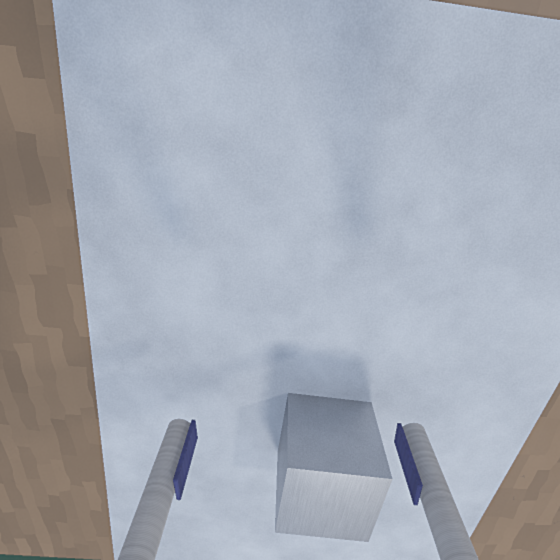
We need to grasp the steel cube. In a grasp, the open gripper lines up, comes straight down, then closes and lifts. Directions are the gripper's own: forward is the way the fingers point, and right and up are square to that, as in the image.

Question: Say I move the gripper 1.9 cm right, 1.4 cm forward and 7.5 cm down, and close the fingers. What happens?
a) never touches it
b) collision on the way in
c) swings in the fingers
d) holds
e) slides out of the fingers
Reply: a

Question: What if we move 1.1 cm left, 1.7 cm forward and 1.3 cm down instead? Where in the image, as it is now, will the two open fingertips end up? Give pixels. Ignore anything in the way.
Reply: [183, 418] and [355, 421]

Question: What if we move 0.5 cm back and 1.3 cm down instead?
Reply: [197, 464] and [394, 468]

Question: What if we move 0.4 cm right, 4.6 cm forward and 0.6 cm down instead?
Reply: [227, 361] and [377, 363]

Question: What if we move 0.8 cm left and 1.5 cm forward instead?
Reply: [186, 398] and [366, 401]

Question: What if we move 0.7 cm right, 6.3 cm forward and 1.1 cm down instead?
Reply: [237, 349] and [374, 351]

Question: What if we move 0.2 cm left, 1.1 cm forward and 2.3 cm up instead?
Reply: [191, 358] and [390, 361]

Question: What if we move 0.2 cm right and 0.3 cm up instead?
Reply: [201, 421] and [402, 425]

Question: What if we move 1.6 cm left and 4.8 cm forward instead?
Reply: [187, 348] and [336, 350]
